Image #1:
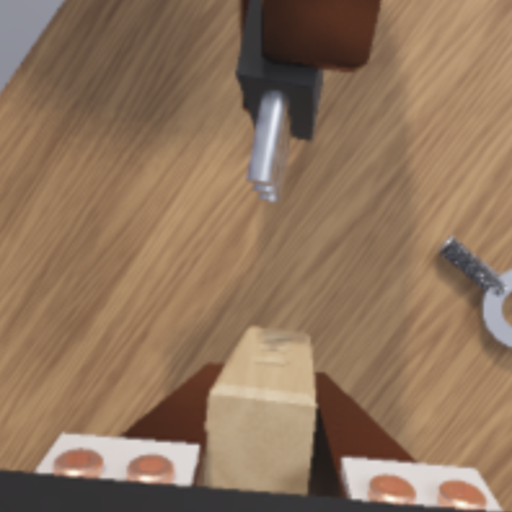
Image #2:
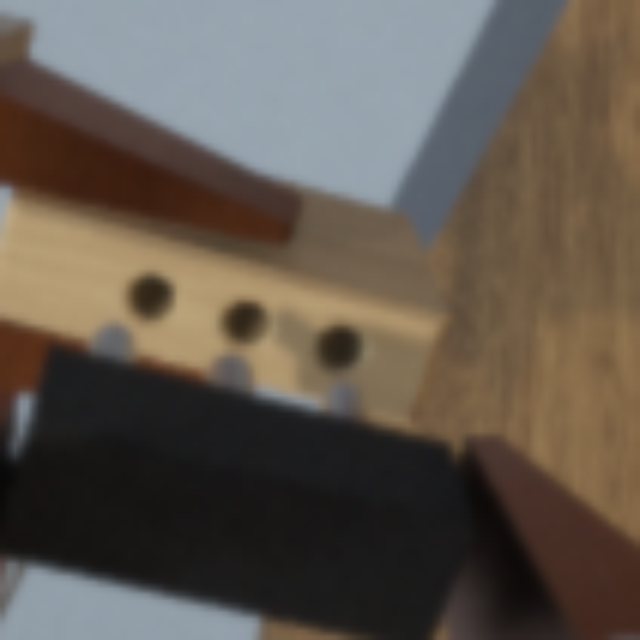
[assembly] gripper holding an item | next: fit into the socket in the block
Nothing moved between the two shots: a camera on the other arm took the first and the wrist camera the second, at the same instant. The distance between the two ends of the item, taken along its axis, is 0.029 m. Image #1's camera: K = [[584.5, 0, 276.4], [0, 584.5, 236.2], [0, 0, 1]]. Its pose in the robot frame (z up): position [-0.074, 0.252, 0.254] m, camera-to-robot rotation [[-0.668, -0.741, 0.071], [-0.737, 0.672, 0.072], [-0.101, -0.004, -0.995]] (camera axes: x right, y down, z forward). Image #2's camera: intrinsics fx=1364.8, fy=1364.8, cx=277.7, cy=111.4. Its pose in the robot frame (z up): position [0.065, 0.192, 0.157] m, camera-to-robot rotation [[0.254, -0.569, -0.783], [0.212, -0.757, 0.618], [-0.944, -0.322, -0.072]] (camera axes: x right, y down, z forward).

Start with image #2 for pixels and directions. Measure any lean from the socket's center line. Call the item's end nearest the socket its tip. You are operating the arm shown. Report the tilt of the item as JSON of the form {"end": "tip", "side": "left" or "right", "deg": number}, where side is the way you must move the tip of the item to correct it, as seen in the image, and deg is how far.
{"end": "tip", "side": "right", "deg": 3}

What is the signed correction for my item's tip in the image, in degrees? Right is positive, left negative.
3°

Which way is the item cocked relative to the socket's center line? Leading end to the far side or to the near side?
Near side

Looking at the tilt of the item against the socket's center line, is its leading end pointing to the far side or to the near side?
Near side

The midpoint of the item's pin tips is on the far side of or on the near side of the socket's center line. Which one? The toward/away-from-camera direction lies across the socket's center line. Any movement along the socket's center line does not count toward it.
Near side

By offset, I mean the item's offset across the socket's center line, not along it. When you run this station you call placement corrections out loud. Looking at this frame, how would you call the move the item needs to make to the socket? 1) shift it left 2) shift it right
2

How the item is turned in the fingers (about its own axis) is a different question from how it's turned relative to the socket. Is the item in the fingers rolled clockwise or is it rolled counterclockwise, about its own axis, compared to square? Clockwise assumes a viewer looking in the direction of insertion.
Clockwise

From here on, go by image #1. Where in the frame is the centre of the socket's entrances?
(273, 348)

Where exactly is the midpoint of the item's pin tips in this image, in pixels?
(264, 192)

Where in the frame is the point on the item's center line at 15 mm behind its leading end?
(279, 116)

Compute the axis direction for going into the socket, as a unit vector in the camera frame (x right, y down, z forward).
[-0.11, 0.99, 0.00]

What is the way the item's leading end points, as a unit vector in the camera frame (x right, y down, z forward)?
[-0.19, 0.98, -0.06]

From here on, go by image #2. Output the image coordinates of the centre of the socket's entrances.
(247, 324)

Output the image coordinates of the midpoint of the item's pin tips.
(229, 374)

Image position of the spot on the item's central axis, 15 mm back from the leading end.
(232, 452)

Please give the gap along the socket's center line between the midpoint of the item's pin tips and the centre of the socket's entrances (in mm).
30 mm

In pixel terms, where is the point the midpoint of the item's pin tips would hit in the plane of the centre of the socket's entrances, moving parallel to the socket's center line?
(234, 282)

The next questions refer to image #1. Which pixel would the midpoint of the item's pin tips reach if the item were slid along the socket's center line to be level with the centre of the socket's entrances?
(247, 348)

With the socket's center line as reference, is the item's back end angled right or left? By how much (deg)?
Right, 5°

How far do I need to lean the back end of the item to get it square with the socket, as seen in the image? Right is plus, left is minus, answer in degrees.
-5°
